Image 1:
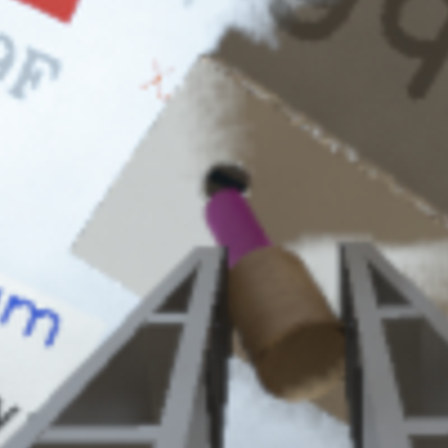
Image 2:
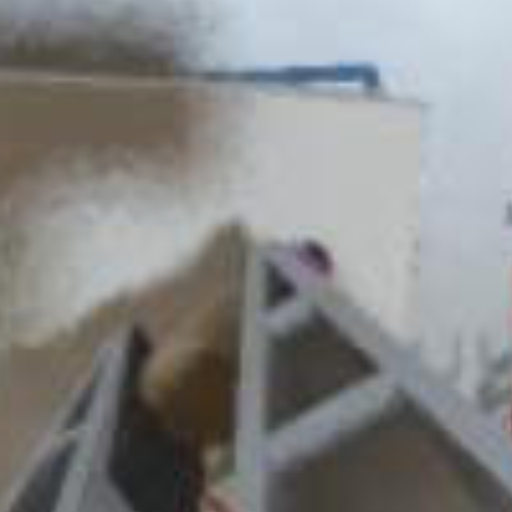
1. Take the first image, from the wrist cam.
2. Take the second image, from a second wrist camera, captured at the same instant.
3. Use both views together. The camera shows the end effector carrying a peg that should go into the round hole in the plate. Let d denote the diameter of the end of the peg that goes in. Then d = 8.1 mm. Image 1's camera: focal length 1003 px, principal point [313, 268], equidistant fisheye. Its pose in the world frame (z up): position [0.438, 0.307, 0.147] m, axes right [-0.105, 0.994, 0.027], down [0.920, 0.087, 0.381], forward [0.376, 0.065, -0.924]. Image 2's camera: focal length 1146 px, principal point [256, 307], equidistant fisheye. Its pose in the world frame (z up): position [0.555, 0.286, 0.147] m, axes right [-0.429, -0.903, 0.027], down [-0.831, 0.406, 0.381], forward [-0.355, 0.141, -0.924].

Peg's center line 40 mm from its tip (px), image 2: [208, 379]
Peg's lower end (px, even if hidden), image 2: [300, 271]

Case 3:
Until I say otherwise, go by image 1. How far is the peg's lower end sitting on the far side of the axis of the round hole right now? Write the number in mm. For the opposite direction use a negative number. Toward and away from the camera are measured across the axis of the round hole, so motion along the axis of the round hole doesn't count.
1.8
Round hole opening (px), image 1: [226, 187]
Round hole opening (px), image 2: [304, 267]
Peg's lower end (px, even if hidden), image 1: [224, 207]
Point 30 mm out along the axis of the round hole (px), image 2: [318, 345]

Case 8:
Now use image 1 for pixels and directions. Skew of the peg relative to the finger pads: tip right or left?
Left
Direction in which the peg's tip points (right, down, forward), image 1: [-0.32, -0.52, 0.79]

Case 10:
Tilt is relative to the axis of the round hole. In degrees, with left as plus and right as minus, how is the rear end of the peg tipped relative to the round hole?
-18.8°

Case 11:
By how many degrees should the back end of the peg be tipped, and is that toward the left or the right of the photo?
18.8°, toward the left.

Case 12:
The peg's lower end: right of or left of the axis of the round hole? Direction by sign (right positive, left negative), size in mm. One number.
0.3
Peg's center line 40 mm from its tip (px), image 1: [294, 341]
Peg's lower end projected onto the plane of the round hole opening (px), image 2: [298, 257]
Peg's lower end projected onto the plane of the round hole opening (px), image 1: [226, 197]

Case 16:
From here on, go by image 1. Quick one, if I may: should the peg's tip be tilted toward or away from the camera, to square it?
Away

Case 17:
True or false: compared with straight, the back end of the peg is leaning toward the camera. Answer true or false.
false
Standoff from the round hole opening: 6.0 mm
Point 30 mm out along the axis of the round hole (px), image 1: [215, 248]
